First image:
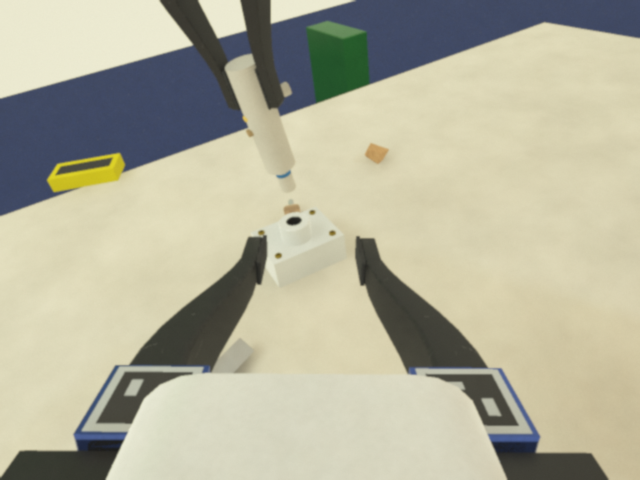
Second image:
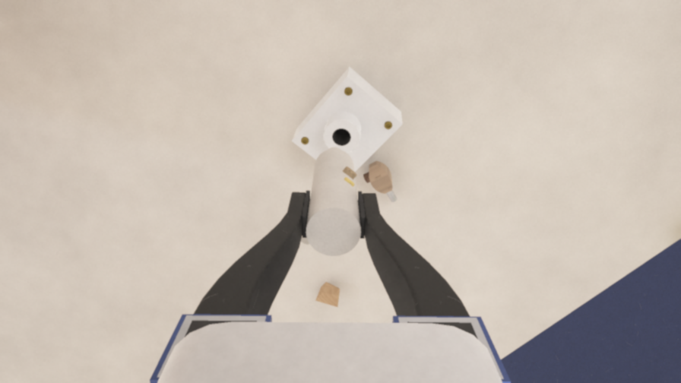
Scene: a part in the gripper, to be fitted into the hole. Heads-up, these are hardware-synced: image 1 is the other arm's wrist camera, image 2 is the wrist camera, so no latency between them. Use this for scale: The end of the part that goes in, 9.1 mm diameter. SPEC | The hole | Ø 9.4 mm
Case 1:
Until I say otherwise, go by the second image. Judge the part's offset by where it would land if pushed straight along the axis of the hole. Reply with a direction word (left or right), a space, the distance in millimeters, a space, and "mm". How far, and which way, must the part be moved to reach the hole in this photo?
right 2 mm

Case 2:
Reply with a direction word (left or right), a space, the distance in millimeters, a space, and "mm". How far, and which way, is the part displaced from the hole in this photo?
left 2 mm

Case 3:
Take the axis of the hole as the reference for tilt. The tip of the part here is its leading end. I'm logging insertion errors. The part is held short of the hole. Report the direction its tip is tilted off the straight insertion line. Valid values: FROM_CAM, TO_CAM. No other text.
FROM_CAM

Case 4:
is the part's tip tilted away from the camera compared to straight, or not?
yes
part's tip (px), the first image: (288, 188)
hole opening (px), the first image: (294, 220)
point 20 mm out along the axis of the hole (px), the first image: (288, 194)
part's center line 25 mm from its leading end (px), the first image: (275, 153)
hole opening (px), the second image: (341, 137)
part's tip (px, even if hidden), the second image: (334, 155)
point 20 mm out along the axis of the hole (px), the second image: (338, 153)
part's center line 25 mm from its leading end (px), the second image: (334, 174)
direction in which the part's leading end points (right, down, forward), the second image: [-0.01, -0.40, 0.92]
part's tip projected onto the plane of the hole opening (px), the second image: (338, 135)
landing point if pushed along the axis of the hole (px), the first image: (295, 222)
